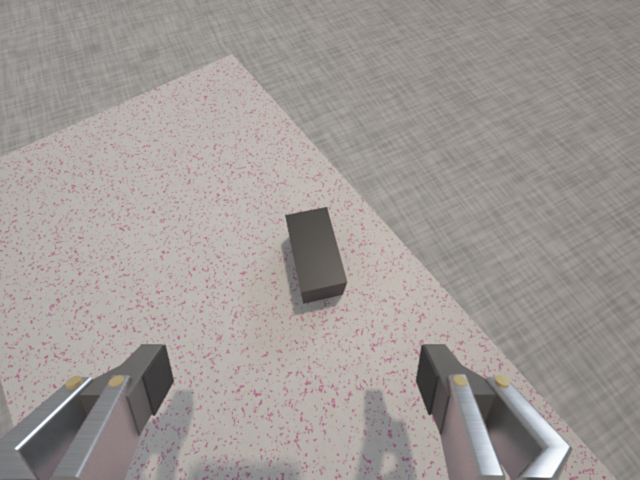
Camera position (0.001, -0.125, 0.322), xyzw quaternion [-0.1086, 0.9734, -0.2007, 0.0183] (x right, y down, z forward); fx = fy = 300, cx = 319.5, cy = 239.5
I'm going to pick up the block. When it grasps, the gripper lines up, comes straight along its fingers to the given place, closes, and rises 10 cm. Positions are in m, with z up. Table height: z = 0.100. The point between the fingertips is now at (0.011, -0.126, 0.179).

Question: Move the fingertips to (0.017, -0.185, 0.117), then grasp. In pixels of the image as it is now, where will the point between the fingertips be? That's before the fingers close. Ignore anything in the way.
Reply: (314, 273)

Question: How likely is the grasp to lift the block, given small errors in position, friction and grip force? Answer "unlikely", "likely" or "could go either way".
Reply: likely

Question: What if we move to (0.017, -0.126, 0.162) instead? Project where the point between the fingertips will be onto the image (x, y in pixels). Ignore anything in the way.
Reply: (286, 360)

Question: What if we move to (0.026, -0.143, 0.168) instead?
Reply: (276, 319)

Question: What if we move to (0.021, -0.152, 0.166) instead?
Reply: (291, 304)

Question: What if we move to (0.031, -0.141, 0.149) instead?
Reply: (271, 325)
